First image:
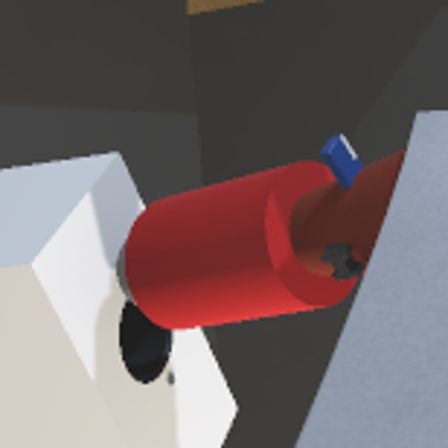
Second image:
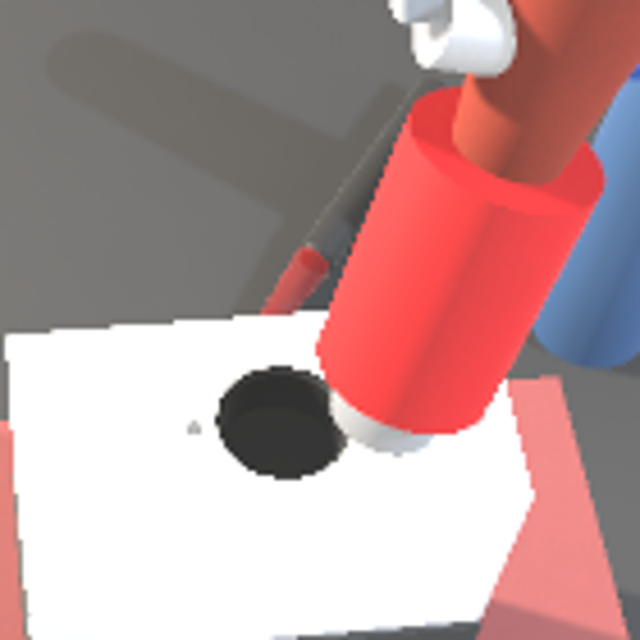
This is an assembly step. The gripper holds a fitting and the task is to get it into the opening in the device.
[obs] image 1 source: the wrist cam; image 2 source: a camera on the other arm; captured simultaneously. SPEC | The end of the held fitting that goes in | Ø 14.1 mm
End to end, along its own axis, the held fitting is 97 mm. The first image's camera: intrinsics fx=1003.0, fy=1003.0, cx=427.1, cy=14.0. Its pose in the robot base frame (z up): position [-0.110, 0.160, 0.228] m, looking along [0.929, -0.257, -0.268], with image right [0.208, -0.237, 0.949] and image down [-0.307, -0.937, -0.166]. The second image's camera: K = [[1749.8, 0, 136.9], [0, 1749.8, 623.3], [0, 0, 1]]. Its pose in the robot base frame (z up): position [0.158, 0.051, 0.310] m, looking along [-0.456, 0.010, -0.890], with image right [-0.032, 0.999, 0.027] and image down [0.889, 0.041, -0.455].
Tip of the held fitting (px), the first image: (147, 268)
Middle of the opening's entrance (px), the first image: (147, 332)
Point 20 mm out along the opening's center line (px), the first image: (246, 322)
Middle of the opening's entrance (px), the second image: (283, 421)
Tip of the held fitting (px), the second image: (381, 418)
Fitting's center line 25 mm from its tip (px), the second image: (454, 263)
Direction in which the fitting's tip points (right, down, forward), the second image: [-0.24, 0.64, 0.73]
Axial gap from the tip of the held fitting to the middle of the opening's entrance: 3.6 mm
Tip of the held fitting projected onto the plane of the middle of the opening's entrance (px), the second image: (377, 434)
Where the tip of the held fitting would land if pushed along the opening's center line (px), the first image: (130, 270)
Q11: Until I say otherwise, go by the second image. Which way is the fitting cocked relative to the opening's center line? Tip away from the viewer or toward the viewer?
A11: Toward
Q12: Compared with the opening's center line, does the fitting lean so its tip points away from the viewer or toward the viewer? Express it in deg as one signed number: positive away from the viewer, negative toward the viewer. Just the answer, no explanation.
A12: -16
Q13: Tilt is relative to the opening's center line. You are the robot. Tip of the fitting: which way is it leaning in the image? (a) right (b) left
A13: b
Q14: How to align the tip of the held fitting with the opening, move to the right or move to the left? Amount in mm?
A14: 12.1 mm left
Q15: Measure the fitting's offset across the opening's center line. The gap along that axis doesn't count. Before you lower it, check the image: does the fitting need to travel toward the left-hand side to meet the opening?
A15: Yes
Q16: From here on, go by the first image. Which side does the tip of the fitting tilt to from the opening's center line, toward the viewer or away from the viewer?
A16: Away
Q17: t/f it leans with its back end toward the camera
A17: true
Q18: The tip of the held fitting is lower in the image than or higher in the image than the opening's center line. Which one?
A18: Higher
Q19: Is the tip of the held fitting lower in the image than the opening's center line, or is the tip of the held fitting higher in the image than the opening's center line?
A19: Higher
